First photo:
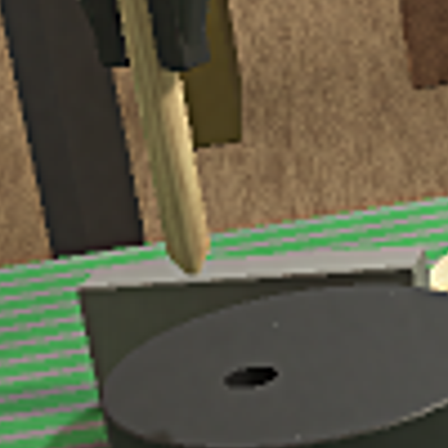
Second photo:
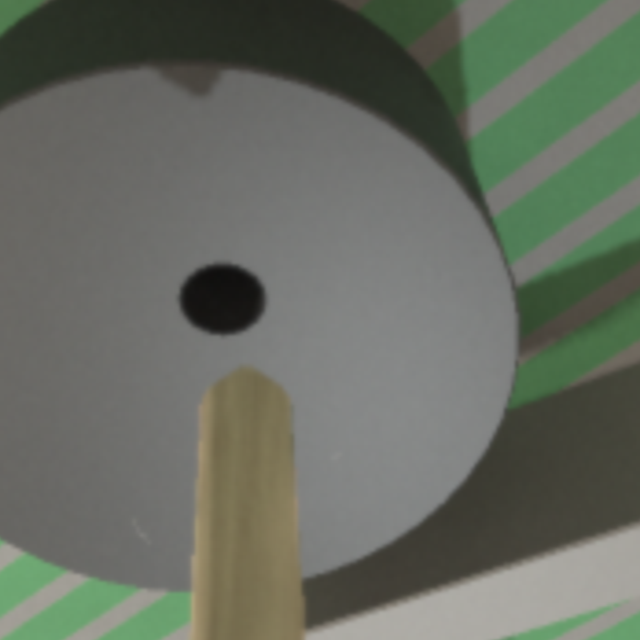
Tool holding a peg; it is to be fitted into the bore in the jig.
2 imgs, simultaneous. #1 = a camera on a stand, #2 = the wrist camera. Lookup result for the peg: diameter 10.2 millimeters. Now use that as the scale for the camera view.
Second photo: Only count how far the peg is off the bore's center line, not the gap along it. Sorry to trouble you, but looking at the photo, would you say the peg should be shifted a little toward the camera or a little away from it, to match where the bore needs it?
away

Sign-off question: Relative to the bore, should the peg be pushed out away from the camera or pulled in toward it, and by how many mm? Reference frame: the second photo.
Out away from the camera, 8.9 mm

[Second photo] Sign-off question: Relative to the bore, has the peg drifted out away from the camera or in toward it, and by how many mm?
In toward the camera, 8.9 mm

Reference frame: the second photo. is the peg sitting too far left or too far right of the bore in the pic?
too far right

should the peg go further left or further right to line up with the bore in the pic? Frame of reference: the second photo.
further left

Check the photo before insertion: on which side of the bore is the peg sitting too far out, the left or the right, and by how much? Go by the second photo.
The right, 3.2 mm
